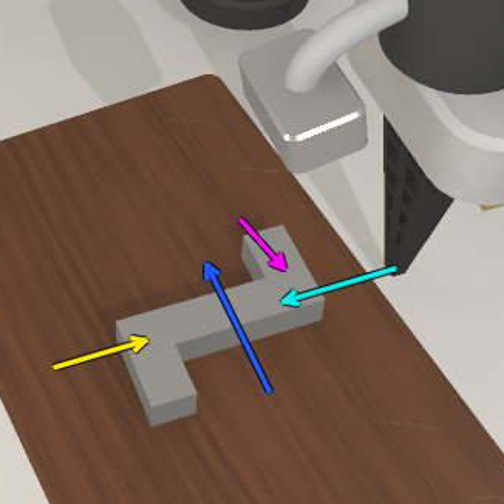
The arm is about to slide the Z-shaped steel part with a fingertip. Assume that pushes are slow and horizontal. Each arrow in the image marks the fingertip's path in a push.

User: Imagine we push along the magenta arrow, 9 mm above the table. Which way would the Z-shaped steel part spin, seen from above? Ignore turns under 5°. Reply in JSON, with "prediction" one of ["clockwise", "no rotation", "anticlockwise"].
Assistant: {"prediction": "clockwise"}
